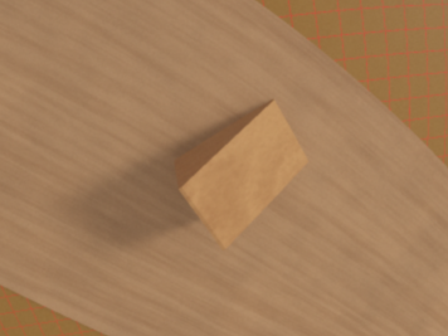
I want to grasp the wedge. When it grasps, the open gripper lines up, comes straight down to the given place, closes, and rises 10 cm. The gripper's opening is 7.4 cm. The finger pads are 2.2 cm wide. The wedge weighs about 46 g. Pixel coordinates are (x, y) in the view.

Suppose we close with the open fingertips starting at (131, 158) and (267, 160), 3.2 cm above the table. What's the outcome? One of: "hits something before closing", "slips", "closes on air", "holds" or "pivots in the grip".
slips
